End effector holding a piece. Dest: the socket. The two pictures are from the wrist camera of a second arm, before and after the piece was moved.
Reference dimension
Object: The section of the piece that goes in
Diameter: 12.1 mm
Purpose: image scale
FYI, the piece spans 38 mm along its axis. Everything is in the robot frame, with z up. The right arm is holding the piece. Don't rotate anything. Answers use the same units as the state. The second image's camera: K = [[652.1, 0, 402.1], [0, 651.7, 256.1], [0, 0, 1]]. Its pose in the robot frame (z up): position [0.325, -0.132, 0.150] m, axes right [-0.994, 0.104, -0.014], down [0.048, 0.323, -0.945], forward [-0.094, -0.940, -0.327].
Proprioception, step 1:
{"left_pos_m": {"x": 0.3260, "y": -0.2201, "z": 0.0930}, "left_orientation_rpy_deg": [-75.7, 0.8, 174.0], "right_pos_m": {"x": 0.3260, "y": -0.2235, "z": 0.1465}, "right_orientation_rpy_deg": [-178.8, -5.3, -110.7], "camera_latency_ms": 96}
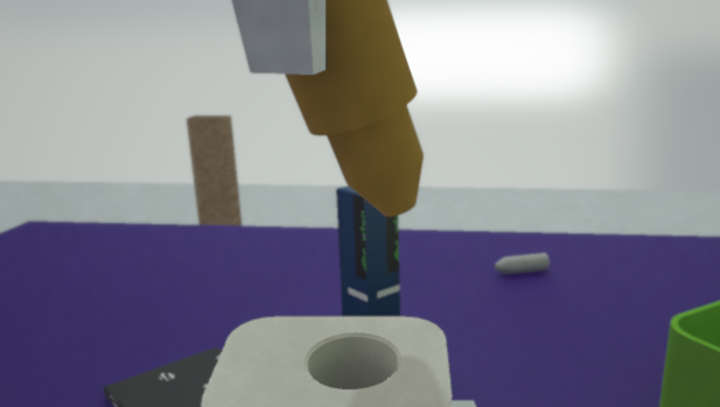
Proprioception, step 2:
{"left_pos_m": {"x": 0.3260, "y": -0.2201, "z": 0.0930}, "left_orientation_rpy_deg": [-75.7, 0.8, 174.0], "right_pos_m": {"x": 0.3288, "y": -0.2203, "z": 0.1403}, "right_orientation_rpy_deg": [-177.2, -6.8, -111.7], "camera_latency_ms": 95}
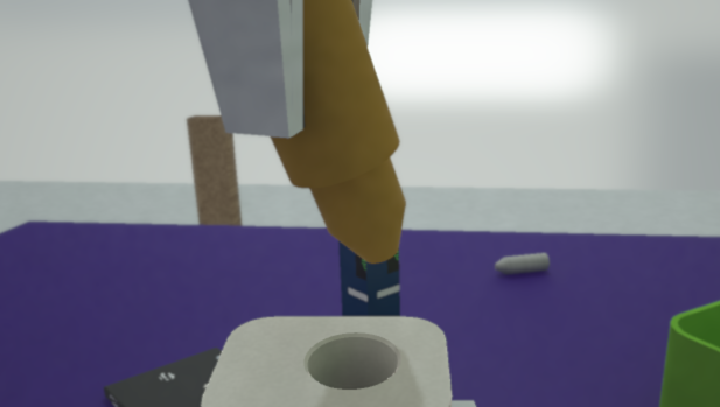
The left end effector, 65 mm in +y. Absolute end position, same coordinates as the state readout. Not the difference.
{"x": 0.3260, "y": -0.1551, "z": 0.0930}

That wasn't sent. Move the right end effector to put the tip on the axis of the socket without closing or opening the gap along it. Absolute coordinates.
{"x": 0.3339, "y": -0.2078, "z": 0.1387}

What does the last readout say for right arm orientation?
[-177.2, -6.8, -111.7]

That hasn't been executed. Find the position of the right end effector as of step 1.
{"x": 0.3260, "y": -0.2235, "z": 0.1465}
